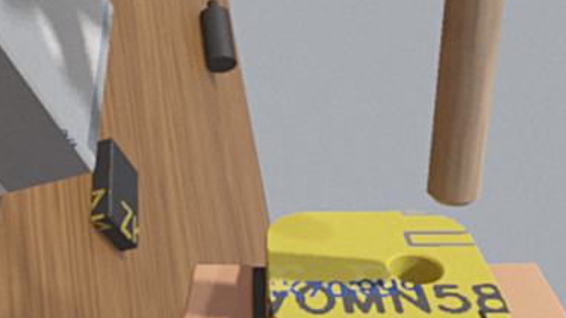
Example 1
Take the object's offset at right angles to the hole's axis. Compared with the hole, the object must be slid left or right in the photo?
Left

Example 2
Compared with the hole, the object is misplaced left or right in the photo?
Right

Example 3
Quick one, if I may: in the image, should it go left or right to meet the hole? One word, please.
left

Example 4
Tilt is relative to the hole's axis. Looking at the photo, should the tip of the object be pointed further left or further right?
It should be pointed further left.

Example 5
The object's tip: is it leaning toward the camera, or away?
toward

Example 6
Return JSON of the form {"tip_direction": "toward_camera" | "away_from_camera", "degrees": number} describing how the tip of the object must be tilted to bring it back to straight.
{"tip_direction": "away_from_camera", "degrees": 5.5}
